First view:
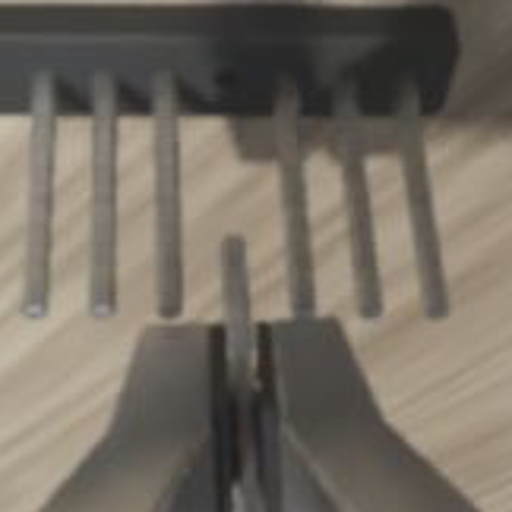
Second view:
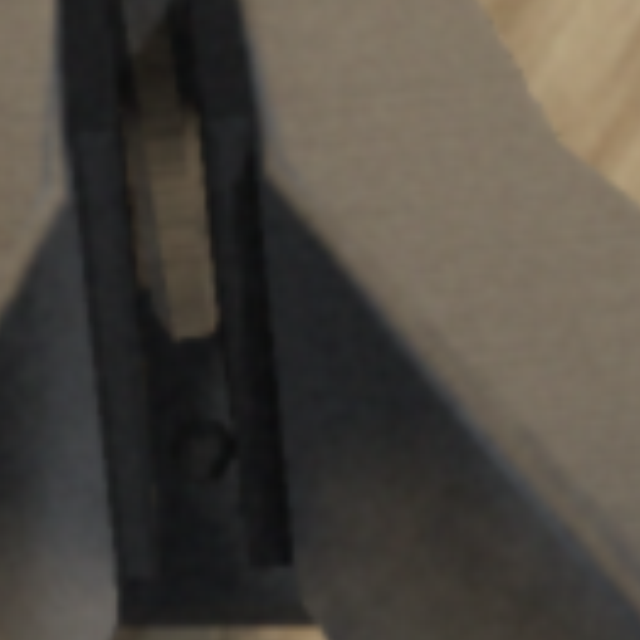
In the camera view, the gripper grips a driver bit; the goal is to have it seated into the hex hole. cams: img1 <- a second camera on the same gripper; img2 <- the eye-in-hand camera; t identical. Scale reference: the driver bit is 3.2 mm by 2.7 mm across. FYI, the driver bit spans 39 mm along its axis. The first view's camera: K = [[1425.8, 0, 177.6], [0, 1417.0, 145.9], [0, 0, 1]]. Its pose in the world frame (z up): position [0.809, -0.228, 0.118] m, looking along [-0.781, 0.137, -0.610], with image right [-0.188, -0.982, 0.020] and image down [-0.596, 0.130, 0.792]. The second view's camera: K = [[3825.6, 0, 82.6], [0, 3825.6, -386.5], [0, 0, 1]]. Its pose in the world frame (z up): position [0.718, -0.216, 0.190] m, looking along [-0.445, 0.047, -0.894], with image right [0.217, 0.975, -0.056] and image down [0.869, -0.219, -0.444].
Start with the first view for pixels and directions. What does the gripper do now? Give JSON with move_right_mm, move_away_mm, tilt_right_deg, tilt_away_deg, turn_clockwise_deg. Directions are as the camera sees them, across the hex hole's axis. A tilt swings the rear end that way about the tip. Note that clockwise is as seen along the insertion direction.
{"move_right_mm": 0.1, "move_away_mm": 0.0, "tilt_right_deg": -1, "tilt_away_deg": -9, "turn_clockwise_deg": 5}
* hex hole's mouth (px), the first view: (224, 78)
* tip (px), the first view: (232, 238)
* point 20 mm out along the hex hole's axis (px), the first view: (231, 205)
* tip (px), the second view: (189, 310)
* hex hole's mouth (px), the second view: (202, 449)
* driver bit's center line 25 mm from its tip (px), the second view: (149, 31)
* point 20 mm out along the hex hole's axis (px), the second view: (190, 340)
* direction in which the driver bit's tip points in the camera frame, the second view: [0.09, 0.58, 0.81]
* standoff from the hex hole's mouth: 24.8 mm
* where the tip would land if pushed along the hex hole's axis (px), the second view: (205, 449)
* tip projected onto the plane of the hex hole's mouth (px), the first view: (223, 78)
